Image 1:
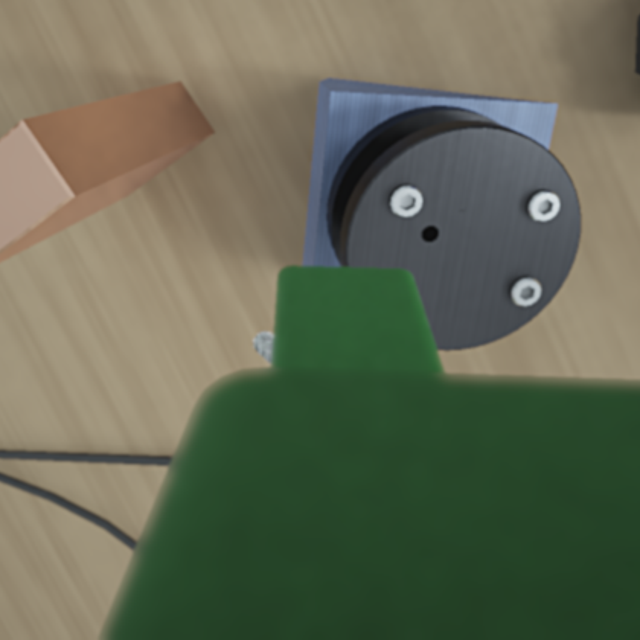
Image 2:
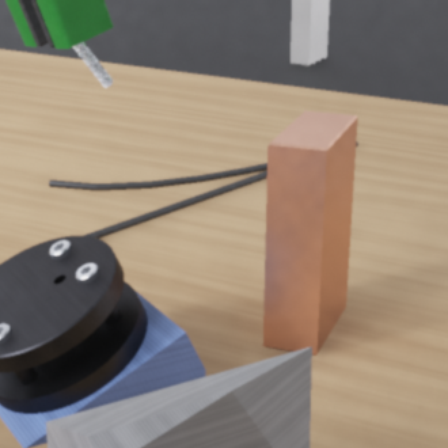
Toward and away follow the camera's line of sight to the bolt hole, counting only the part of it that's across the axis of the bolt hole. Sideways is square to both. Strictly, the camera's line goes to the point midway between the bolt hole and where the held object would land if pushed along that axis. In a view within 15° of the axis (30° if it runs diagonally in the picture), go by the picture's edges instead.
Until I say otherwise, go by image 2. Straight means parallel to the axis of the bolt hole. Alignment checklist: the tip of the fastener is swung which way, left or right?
right
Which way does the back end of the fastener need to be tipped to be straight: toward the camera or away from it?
The back end needs to be tipped away from the camera.
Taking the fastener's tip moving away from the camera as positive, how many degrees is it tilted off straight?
17°
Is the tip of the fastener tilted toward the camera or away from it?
away
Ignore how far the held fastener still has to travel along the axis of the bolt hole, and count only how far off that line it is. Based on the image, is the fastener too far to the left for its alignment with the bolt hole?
No
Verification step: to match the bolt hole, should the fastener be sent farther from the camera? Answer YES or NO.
NO
